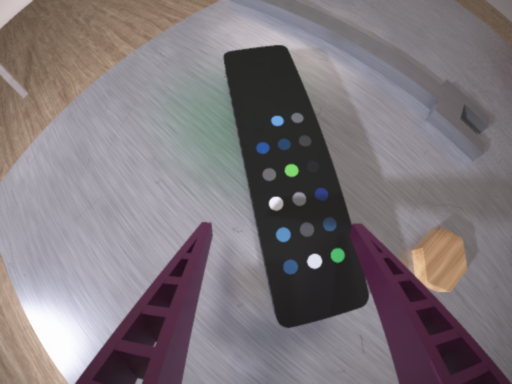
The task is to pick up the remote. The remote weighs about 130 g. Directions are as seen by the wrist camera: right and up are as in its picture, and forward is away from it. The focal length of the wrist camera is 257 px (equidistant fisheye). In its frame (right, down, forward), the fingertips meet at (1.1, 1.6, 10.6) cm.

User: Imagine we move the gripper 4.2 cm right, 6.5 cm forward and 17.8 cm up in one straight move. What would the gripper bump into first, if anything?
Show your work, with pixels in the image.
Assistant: Path of the gripper's tip: (283, 230) to (318, 1)
Height above the table: 3.5 cm to 3.1 cm
Nothing is in the way.
Answer: Nothing

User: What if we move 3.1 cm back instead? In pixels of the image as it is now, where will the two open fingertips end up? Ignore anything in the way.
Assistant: (195, 243) and (384, 243)
